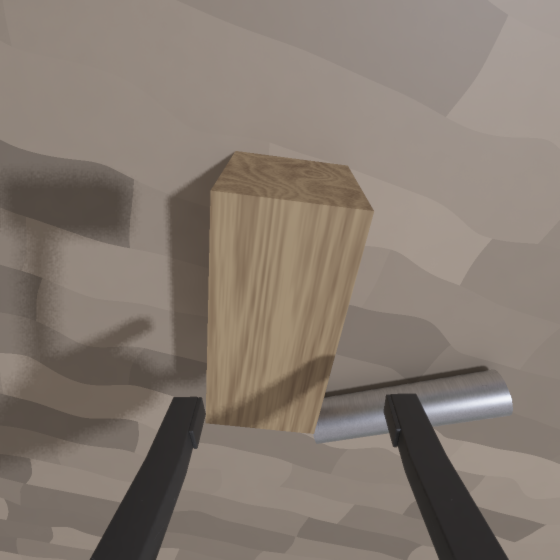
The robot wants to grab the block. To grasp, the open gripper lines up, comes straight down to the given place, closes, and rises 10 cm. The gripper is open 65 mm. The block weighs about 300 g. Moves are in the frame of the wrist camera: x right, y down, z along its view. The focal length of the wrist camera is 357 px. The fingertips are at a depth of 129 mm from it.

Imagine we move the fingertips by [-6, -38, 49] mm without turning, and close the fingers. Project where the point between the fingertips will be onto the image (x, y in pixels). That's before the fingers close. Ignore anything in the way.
[278, 292]

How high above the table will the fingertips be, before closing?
40 mm

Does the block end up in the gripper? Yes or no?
Yes
